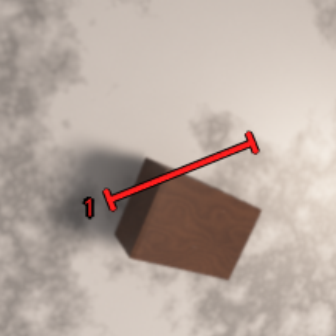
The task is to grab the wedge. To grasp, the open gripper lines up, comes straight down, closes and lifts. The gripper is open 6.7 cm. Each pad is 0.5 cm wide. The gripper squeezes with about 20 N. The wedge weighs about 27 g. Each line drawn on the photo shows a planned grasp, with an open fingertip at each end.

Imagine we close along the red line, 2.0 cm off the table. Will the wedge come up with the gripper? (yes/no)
no
